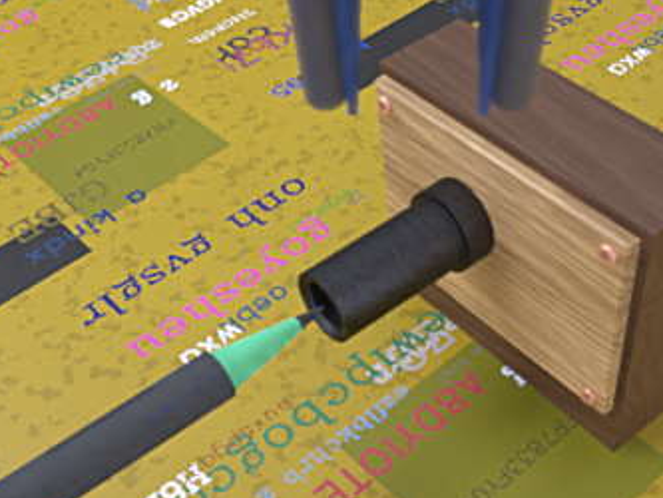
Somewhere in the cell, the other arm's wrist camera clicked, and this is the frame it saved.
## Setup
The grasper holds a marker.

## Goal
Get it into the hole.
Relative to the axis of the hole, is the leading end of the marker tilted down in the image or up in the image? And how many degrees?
0°

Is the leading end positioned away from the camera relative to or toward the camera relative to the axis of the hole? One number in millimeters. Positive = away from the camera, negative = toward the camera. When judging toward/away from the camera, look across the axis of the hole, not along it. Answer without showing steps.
-0.6
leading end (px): (322, 308)
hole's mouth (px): (321, 308)
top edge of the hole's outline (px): (306, 284)
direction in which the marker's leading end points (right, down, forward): [0.77, -0.53, 0.36]

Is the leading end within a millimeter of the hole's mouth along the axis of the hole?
yes
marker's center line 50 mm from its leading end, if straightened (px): (168, 406)
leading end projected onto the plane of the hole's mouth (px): (322, 308)
